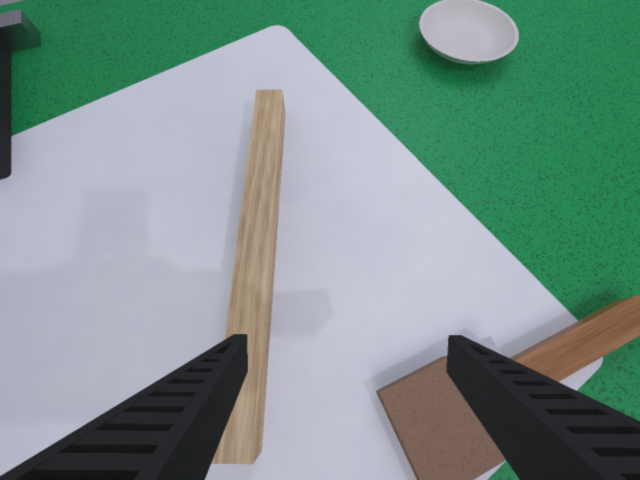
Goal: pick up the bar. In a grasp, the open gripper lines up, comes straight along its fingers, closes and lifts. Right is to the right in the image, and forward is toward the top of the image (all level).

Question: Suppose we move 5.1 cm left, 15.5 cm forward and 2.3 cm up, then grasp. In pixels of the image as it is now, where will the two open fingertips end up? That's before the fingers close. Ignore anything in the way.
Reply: (164, 16) and (311, 16)

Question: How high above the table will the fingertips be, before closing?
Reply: 9.7 cm

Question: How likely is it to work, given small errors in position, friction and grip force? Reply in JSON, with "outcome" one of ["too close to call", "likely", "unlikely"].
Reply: {"outcome": "unlikely"}

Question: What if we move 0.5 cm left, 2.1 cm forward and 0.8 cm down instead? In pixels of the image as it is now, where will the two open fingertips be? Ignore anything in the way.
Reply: (245, 299) and (419, 300)

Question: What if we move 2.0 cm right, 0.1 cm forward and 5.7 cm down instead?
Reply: (308, 356) and (443, 356)

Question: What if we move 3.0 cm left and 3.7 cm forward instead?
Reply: (183, 256) and (359, 257)

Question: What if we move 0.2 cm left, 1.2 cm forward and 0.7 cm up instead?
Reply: (242, 315) and (444, 316)

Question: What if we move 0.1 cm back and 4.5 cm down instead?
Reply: (267, 358) and (412, 359)

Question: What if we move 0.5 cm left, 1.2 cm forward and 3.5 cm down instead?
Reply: (256, 329) and (405, 329)
